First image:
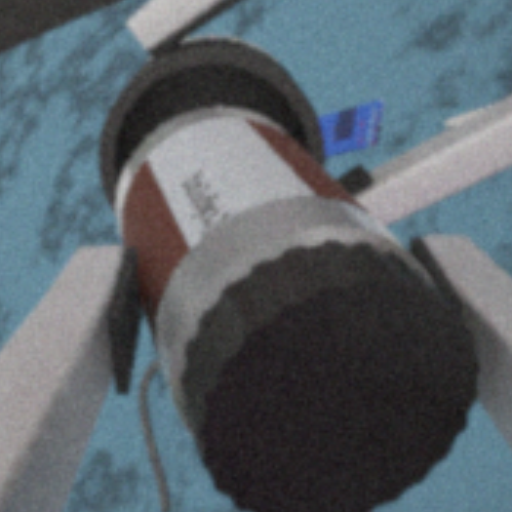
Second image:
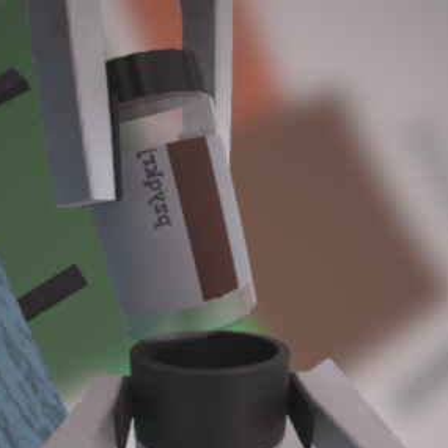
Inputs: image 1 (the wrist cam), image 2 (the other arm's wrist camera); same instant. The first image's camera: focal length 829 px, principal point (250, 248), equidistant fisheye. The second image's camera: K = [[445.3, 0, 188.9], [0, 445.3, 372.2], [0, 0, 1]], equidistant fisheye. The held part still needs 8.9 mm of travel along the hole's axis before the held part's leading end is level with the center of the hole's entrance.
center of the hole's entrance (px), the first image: (211, 161)
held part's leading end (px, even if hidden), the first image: (213, 200)
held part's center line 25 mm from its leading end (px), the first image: (243, 249)
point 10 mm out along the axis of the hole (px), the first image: (211, 172)
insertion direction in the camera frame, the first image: [-0.04, -0.32, 0.95]
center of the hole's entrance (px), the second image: (209, 347)
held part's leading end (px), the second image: (191, 317)
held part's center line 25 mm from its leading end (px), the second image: (172, 241)
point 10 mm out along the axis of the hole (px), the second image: (209, 316)
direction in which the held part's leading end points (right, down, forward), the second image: [0.23, 0.87, 0.43]
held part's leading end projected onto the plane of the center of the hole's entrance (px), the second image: (192, 345)
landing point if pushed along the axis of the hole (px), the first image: (213, 189)
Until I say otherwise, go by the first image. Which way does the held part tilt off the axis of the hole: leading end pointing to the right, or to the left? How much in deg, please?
13° left
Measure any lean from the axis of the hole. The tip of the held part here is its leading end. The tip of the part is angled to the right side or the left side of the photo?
It is angled to the left side.
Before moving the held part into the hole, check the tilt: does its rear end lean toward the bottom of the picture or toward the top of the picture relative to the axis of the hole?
down
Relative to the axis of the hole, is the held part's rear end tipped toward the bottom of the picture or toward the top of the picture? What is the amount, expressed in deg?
6° down
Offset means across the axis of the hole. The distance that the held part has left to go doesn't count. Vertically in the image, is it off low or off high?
Low
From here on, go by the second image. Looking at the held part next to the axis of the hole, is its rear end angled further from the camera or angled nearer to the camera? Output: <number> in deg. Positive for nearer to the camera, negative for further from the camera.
8
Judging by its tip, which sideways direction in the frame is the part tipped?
Right
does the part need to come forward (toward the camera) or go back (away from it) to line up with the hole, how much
forward, 3.1 mm
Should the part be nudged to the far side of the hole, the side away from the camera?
No
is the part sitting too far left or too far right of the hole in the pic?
too far left
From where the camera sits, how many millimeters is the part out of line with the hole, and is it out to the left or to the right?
5.6 mm, to the left
